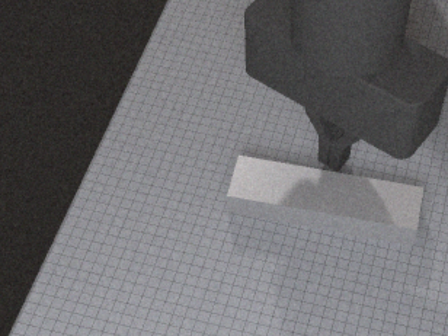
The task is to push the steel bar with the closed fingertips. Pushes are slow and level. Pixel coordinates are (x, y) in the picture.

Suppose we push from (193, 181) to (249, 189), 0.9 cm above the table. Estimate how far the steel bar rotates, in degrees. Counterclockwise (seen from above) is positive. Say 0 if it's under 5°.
0

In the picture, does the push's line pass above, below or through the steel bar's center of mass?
Through it

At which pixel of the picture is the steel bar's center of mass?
(325, 200)

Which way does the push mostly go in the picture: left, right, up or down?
right
